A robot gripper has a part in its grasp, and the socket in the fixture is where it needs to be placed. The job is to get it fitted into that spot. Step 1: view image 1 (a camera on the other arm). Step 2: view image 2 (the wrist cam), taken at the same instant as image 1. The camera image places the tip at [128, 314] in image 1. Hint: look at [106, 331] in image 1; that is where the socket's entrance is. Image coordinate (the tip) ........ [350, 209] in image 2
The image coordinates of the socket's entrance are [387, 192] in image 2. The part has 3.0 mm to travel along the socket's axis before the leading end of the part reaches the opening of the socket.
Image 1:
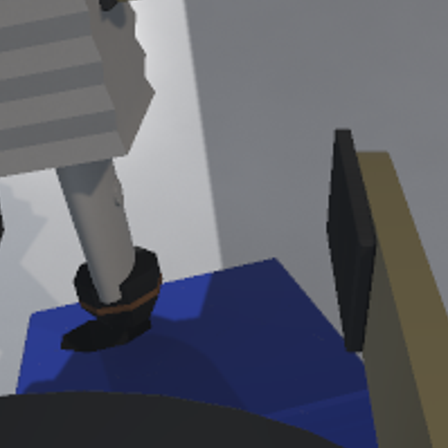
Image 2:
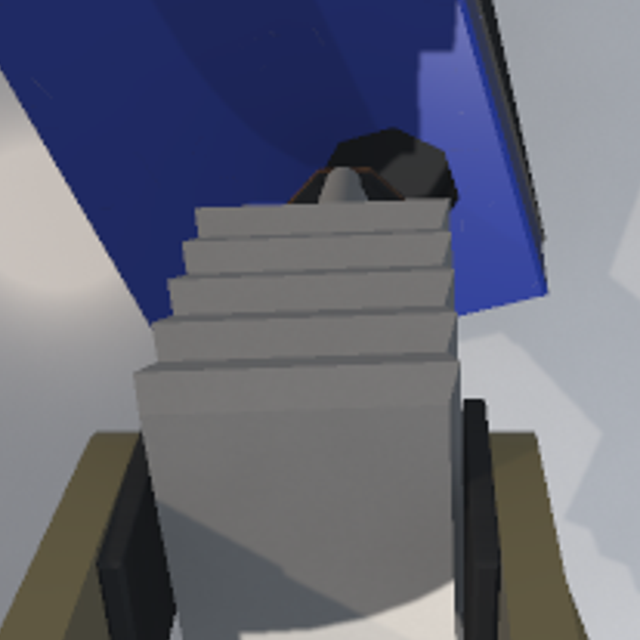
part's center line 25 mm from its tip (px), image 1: [101, 221]
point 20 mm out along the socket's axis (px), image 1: [88, 251]
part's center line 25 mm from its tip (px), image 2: [342, 280]
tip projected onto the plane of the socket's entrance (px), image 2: [350, 199]
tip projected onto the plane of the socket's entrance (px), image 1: [131, 326]
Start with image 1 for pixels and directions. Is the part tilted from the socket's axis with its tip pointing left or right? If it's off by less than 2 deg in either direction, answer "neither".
right
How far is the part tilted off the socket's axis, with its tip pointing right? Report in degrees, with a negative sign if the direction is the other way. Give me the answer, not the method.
3
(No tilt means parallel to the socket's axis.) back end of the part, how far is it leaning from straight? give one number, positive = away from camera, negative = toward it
-10°
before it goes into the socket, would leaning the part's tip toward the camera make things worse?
no
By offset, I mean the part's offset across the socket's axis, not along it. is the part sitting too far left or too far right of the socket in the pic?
too far right
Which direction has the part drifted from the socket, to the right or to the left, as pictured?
It has drifted to the right.
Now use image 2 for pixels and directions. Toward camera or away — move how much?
2 mm toward the camera.
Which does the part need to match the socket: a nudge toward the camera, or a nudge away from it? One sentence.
It needs a nudge toward the camera.
